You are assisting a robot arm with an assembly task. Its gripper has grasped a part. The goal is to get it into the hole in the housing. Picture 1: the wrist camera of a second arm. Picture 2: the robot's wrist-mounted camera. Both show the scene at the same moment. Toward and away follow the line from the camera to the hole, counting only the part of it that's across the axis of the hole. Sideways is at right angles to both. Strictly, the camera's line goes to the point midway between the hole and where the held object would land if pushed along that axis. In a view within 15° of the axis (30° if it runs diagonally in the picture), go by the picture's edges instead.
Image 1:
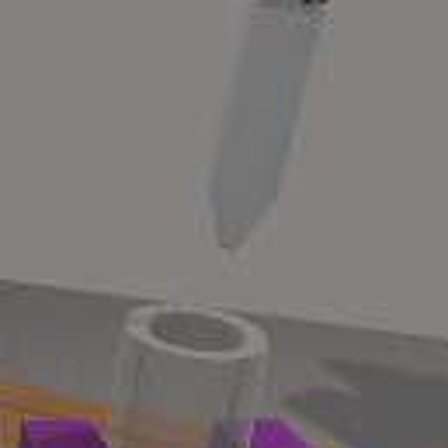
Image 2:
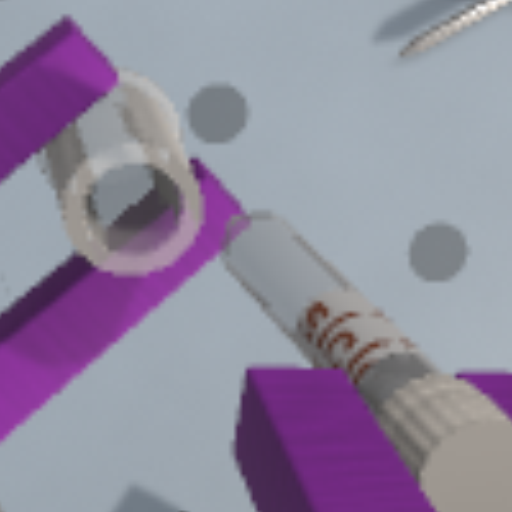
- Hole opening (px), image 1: (194, 330)
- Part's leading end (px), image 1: (227, 247)
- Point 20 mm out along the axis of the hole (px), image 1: (221, 173)
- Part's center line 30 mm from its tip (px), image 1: (286, 6)
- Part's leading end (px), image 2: (236, 223)
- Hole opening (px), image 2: (132, 209)
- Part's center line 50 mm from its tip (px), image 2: (425, 421)
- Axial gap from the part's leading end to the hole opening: 0.76 cm
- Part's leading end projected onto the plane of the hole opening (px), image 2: (225, 202)
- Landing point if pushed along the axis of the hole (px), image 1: (218, 302)

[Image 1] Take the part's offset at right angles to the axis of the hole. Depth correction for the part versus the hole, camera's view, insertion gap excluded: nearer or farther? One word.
nearer

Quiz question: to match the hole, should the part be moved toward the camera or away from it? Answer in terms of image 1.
Toward it

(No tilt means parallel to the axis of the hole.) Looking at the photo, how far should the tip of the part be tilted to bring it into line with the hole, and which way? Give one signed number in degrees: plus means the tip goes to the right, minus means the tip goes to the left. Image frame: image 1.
3°

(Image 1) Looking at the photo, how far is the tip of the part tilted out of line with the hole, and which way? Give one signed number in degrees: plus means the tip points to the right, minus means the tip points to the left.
-3°

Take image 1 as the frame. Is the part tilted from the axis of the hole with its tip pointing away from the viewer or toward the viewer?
Toward

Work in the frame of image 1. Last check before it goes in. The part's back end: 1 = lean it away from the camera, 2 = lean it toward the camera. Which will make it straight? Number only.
2
